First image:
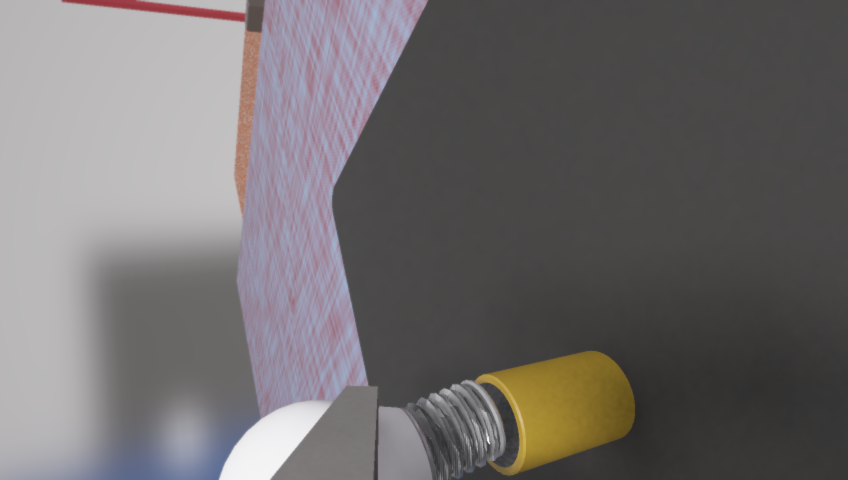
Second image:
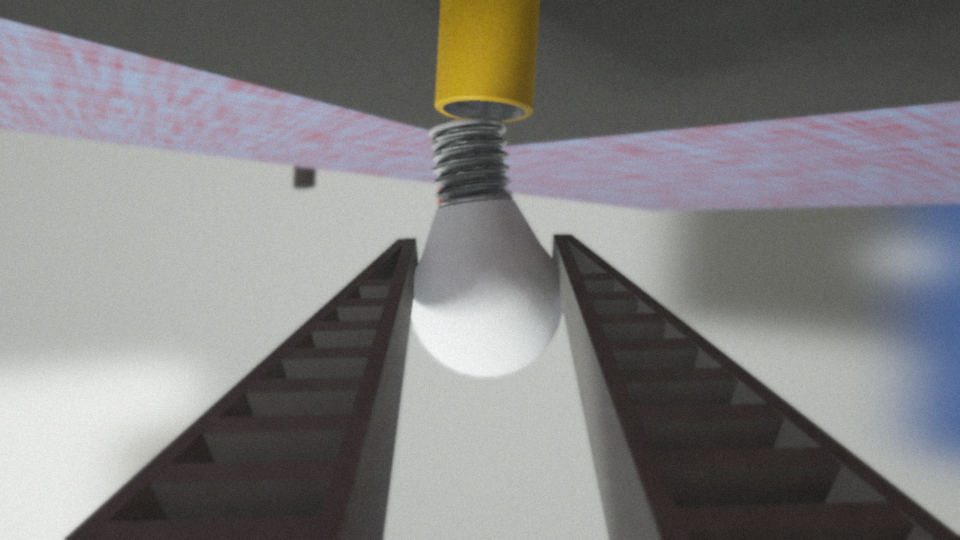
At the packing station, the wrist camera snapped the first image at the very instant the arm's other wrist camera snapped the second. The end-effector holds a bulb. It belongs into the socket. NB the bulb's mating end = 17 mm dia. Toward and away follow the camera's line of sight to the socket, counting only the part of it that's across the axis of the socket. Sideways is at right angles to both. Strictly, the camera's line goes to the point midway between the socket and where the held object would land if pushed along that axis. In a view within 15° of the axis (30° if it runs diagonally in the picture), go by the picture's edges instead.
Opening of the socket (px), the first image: (493,424)
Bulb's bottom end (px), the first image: (483,416)
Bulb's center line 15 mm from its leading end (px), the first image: (420,446)
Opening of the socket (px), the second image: (483,111)
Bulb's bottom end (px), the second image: (466,126)
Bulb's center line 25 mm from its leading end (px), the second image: (479,243)
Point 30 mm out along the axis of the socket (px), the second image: (475,250)
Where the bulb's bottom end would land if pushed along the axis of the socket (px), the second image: (467,109)
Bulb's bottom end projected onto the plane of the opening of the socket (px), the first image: (498,413)

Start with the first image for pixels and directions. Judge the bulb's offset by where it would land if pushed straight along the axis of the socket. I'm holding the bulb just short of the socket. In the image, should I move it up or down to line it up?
down

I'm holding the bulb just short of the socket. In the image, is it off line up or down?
up

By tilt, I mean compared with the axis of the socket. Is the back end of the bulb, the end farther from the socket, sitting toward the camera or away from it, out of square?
Away from it

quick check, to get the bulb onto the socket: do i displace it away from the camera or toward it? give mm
away from the camera, 3 mm

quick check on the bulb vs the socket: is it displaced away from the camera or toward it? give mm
toward the camera, 3 mm

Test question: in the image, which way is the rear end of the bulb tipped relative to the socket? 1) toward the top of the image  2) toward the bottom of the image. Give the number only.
2

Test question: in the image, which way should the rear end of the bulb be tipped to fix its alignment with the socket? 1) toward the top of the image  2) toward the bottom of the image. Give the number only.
1

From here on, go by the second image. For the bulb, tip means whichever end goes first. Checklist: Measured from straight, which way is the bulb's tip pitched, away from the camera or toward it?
The tip is pitched 2° away from the camera.
